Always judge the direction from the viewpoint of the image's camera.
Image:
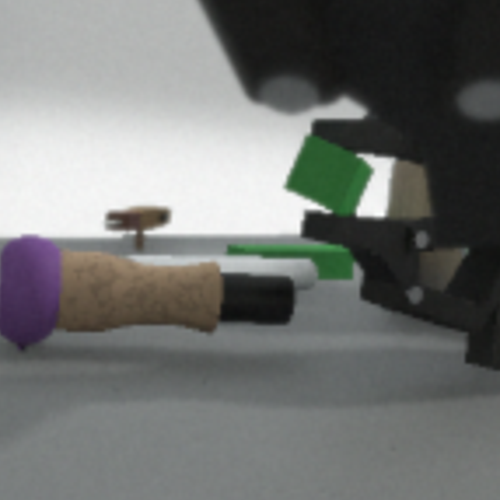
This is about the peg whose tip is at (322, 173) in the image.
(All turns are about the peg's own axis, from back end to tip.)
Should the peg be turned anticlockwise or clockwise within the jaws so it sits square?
Anticlockwise
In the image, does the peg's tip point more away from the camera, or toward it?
Toward
